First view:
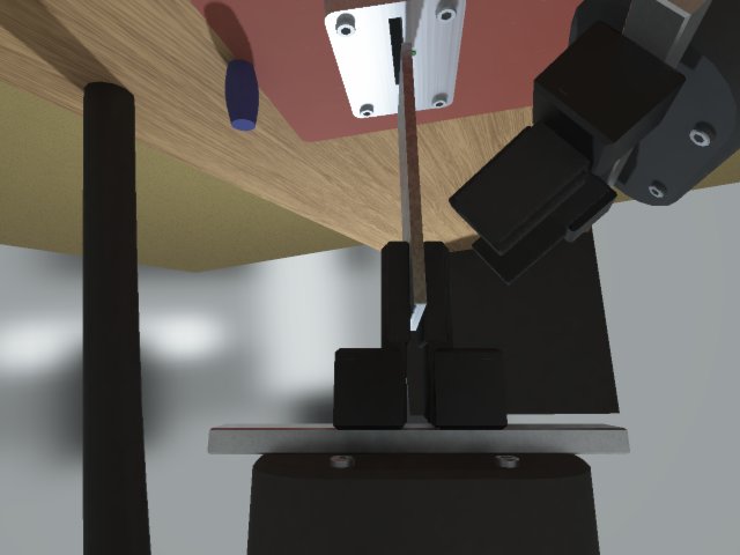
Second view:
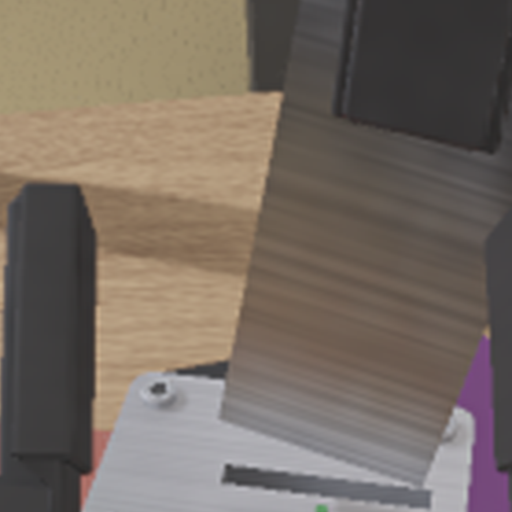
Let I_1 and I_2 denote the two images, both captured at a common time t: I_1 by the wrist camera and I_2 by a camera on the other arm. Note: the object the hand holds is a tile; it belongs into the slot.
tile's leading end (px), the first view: [403, 83]
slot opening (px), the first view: [398, 55]
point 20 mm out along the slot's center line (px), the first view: [403, 113]
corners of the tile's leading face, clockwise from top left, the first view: [401, 42], [411, 42], [405, 117], [397, 117]
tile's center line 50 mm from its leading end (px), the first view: [410, 226]
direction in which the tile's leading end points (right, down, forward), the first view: [-0.02, -0.95, 0.30]
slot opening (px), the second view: [326, 487]
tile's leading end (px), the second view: [321, 448]
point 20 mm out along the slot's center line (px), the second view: [327, 395]
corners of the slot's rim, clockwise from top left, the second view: [225, 464], [432, 489], [430, 509], [219, 483]
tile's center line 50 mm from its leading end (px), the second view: [404, 163]
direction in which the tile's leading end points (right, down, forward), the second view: [-0.13, 0.75, 0.65]
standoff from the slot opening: 10 mm
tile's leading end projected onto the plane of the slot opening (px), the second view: [321, 490]
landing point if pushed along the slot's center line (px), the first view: [400, 55]
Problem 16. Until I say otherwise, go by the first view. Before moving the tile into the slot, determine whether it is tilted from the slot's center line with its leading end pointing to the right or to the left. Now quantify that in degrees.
right, 2°
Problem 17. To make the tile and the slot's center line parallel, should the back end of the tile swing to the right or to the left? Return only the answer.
right
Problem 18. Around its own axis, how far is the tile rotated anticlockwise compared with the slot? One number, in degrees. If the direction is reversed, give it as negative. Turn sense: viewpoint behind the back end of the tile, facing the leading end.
-6
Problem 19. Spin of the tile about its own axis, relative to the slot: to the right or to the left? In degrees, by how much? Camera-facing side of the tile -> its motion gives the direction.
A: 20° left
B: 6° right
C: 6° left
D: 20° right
B
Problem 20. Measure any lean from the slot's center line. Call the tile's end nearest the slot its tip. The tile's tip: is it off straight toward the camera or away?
Away, by 11°.
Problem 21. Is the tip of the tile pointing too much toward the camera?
No
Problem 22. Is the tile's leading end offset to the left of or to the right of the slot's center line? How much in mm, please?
right, 1 mm
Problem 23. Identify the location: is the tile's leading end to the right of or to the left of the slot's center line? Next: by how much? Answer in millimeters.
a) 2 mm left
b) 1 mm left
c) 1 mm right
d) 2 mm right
c
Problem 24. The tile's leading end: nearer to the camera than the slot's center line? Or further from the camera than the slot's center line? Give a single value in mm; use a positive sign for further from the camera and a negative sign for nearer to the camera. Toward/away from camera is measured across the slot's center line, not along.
1
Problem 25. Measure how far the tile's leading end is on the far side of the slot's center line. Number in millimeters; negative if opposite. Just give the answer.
1
